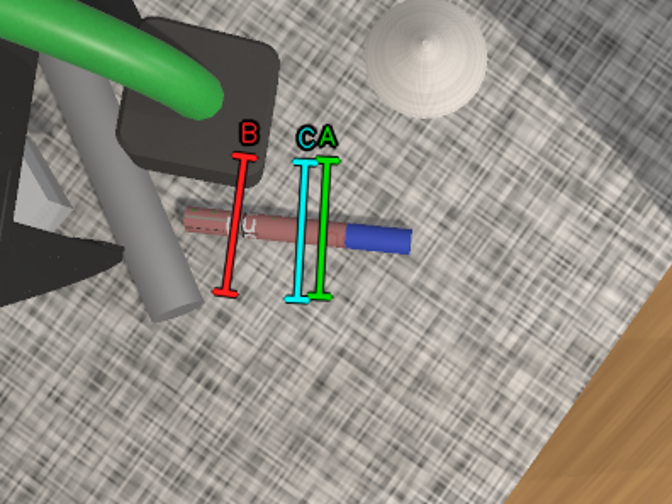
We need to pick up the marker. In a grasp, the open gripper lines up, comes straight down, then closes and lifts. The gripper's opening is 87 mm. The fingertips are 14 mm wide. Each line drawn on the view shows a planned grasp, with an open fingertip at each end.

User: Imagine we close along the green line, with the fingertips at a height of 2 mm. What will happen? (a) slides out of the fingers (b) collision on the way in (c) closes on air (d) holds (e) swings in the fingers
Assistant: d
